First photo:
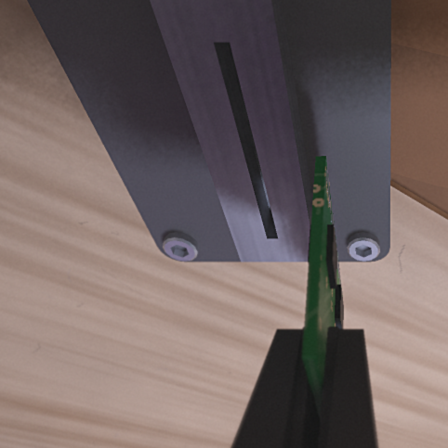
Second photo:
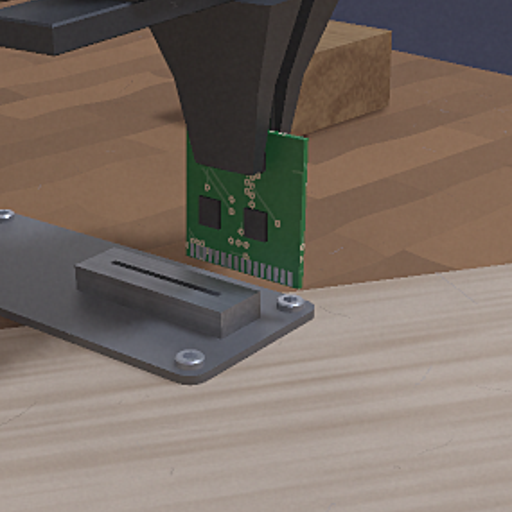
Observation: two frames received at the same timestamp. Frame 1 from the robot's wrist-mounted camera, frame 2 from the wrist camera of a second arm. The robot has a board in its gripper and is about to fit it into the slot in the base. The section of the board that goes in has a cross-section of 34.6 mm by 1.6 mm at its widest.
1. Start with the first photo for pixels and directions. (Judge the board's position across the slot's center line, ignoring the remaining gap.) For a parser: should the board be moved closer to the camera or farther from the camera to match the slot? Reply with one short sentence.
It should be moved closer to the camera.
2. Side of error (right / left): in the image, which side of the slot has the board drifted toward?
Right
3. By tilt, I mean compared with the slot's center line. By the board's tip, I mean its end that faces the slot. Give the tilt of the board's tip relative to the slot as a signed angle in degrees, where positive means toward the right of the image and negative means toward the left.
-2°
